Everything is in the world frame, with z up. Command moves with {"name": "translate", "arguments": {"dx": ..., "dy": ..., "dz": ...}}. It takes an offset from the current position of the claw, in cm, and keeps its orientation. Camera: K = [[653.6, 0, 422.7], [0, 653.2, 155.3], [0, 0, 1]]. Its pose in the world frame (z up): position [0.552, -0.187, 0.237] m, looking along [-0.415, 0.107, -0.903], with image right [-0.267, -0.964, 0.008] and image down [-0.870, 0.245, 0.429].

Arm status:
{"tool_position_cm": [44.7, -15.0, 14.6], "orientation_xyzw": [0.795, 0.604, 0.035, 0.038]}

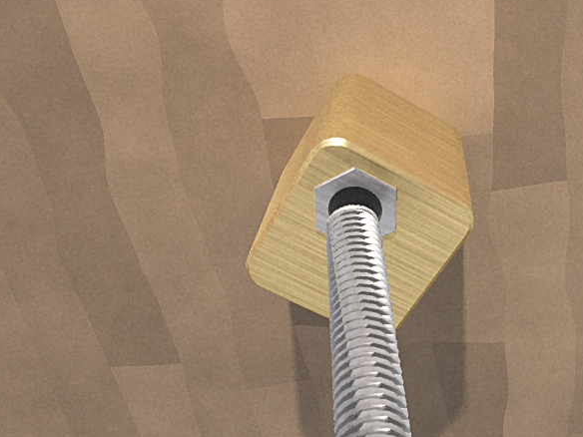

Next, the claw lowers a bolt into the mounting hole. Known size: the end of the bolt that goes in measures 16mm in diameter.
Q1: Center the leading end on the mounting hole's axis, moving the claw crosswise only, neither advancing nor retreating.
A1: {"name": "translate", "arguments": {"dx": 0.0, "dy": 0.0, "dz": 0.0}}
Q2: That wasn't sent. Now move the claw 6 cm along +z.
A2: {"name": "translate", "arguments": {"dx": 0.0, "dy": 0.0, "dz": 6.0}}
